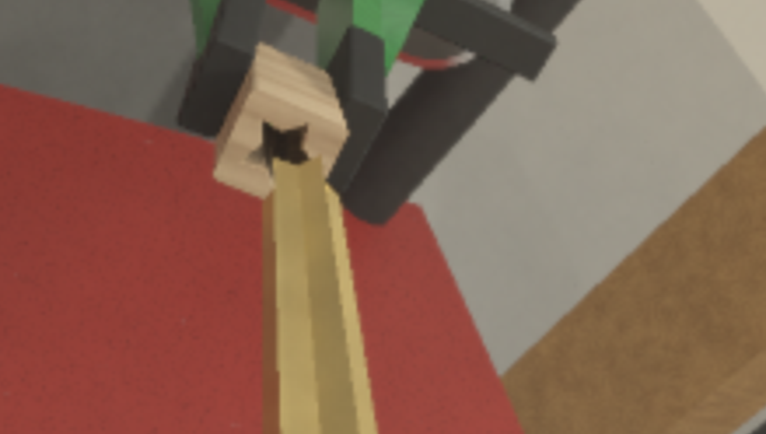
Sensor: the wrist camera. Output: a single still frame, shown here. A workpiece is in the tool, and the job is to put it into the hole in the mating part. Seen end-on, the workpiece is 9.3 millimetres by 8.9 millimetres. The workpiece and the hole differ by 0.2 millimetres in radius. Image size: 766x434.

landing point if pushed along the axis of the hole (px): (294, 153)
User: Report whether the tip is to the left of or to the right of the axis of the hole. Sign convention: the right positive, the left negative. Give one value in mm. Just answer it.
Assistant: 1.8
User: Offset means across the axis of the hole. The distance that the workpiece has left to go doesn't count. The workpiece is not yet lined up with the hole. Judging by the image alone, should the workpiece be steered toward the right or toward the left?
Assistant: Toward the left
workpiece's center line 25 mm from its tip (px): (305, 264)
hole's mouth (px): (280, 153)
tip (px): (299, 187)
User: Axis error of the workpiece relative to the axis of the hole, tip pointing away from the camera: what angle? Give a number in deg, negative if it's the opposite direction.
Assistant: -2
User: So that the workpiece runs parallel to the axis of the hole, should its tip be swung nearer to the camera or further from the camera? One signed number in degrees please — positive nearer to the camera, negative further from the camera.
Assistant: -2
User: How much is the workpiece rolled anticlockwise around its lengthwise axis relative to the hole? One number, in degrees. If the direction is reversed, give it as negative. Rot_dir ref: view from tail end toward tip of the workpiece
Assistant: 11
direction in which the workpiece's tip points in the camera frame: [-0.06, -0.57, 0.82]
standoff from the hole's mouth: 15.9 mm
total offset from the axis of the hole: 1.8 mm
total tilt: 2°
